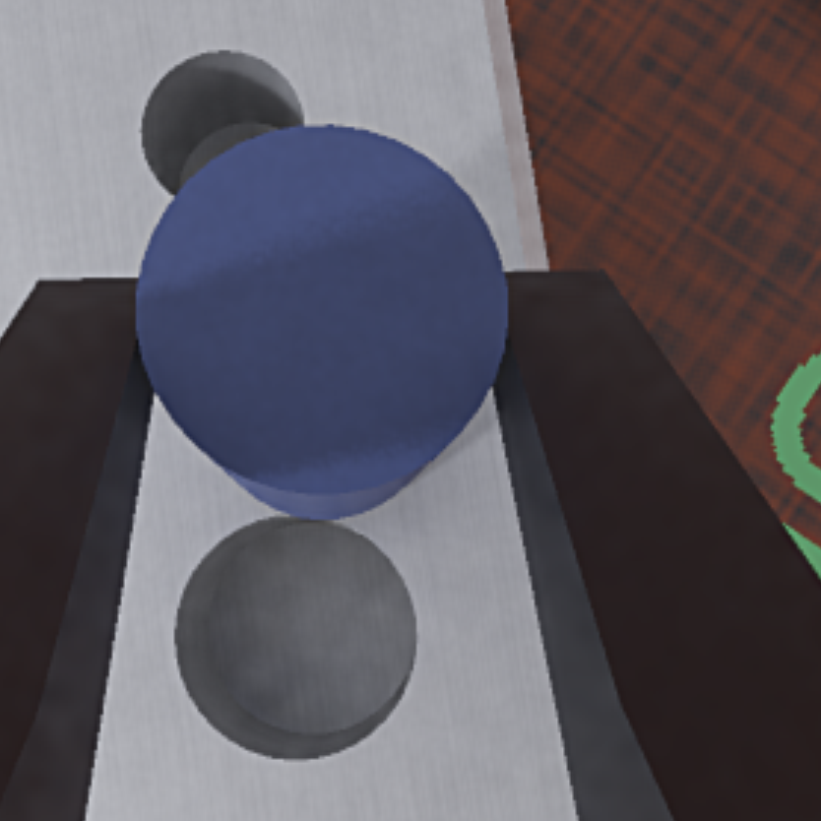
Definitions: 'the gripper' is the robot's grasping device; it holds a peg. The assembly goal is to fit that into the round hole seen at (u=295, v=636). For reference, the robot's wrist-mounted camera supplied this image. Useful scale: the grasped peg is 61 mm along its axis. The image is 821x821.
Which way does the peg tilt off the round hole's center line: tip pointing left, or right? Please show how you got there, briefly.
Tip at (323, 402)
50 mm back along its center line: (322, 331)
If it were straight, that would be at (284, 326)
The difference has a component of 37.8 px right
At about 18.73 px/mm, that's 37.8 / 18.73 = 2.0 mm
Its tail end leans asin(2.0 / 50) = 2° that way, so its tip points left
Answer: Left
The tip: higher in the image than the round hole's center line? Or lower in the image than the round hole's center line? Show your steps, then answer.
Tip at (323, 402), round hole at (295, 636)
Gap along the axis ≈ 1.5 mm
Pushed straight in, it lands at (324, 403)
Its miss has a component of 232.7 px up in the image
Scale that way ≈ 13.08 px/mm
Offset = 232.7 / 13.08 = 17.8 mm
Answer: Higher
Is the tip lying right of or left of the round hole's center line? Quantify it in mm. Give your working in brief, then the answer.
Tip at (323, 402), round hole at (295, 636)
Gap along the axis ≈ 1.5 mm
Pushed straight in, it lands at (324, 403)
Its miss has a component of 28.6 px right
Scale that way ≈ 12.99 px/mm
Offset = 28.6 / 12.99 = 2.2 mm
Answer: Right, 2.2 mm
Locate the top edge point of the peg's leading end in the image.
(323, 286)
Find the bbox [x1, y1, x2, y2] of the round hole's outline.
[174, 514, 417, 760]
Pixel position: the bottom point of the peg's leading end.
(323, 519)
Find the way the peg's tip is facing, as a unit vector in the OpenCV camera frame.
[0.00, 0.12, 0.99]
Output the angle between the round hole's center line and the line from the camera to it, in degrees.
4 degrees
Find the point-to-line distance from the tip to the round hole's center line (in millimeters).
17.9 mm
